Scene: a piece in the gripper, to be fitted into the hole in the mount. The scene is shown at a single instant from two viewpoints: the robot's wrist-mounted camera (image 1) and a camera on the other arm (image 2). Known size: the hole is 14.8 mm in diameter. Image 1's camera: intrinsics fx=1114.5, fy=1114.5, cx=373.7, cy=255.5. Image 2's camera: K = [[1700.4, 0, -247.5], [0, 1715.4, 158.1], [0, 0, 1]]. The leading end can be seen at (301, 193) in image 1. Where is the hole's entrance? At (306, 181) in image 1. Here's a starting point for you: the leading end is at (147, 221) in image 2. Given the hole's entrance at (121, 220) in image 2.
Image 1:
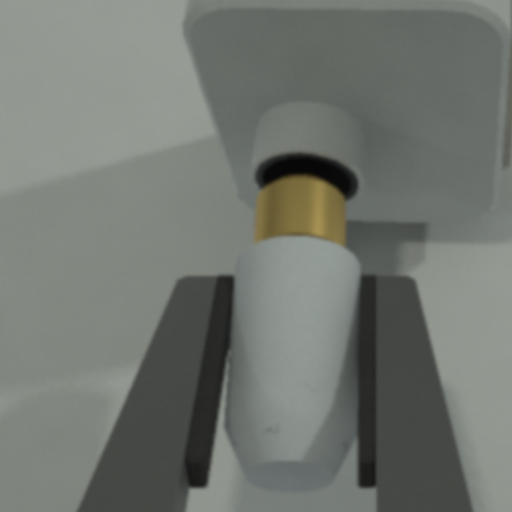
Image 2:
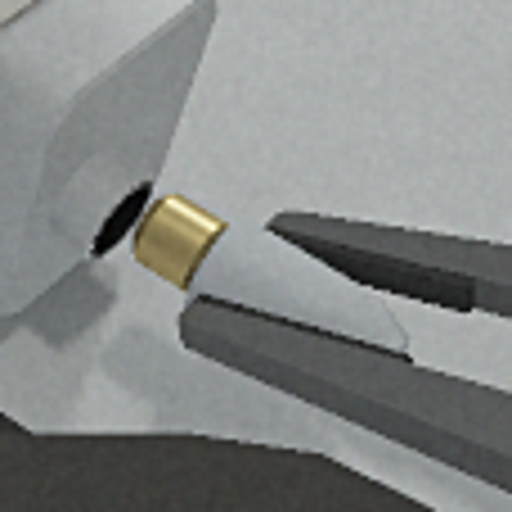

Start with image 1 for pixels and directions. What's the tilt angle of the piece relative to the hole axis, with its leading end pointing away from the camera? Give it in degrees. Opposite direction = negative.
+4
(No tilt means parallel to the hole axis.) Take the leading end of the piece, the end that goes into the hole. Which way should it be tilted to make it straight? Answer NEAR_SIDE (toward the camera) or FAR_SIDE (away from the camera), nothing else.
NEAR_SIDE
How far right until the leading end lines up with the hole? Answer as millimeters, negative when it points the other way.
+1
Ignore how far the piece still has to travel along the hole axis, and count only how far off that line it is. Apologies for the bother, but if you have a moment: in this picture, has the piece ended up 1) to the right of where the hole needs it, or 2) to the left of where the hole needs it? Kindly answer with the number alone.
2
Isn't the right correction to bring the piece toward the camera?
No
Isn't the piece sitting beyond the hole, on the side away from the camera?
No
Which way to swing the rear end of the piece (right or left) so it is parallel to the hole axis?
left
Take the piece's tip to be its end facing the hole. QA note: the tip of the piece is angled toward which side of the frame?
Left
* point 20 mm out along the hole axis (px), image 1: (294, 291)
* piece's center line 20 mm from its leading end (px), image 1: (296, 304)
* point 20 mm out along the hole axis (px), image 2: (211, 289)
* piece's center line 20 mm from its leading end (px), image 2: (246, 282)
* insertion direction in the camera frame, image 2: [-0.69, -0.58, 0.44]
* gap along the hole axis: 5 mm
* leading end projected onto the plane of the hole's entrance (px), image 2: (126, 205)
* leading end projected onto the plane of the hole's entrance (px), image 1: (304, 168)
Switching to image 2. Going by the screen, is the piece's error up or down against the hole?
The error is up on the screen.
